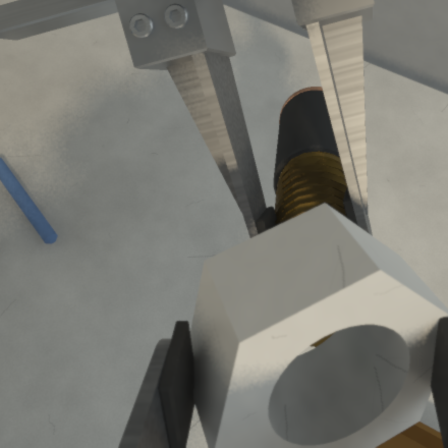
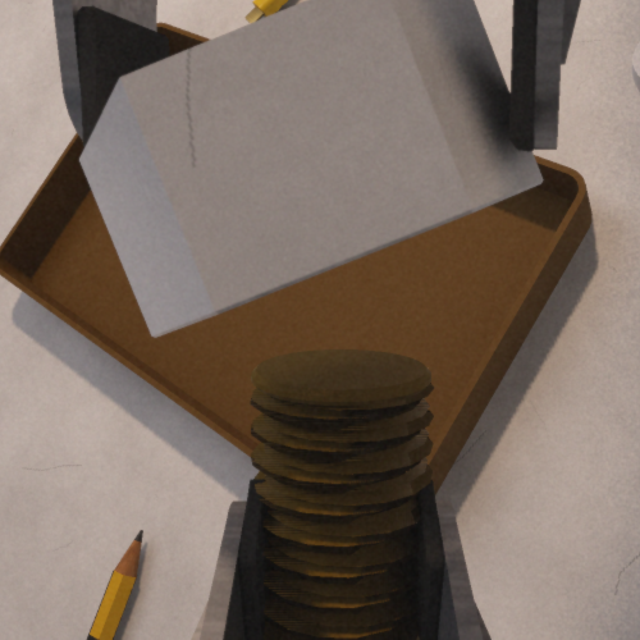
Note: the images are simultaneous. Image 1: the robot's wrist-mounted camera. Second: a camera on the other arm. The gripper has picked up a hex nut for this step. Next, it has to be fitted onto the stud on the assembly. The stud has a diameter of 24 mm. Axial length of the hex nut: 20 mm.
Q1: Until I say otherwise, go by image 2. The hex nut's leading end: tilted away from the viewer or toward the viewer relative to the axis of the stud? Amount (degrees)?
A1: Toward, 5°
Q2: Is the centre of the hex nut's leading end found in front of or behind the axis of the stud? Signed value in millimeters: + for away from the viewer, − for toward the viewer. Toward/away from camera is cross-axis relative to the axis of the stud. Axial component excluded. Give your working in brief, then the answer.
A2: Image 2: leading end at (346, 261), stud at (341, 367)
Image 1: leading end at (295, 307), stud at (319, 310)
Let g be the gap along the axis, d the offset away from image 2's camera, and s the offset to the right in image 2
s ≈ 0.6 mm
In image 2 it looks 11.1 mm out along the axis: 0.97 g + 0.23 d = 11.1
In image 1 it looks -0.8 mm out along the axis: 0.68 g + 0.72 d + 0.18 s = -0.8
Solving: g = 15.1 mm, d = -15.6 mm
=> -15.6
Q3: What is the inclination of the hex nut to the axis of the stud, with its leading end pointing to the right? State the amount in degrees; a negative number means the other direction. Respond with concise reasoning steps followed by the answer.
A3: Leading end at (346, 261)
20 mm back along its center line: (275, 83)
If it were straight, that would be at (346, 65)
The difference has a component of 72.0 px to the left
At about 9.7 px/mm, that's 72.0 / 9.7 = 7.4 mm
Its tail end leans asin(7.4 / 20) = 22° that way, so its leading end points to the right
=> +22
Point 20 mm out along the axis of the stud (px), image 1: (320, 383)
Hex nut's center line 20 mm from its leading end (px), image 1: (341, 385)
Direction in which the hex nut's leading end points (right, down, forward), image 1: [-0.41, -0.44, 0.80]
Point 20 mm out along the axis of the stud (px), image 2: (341, 210)
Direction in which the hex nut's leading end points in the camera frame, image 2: [0.37, 0.93, 0.04]
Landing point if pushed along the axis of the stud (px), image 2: (346, 400)
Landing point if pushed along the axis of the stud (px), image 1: (297, 256)
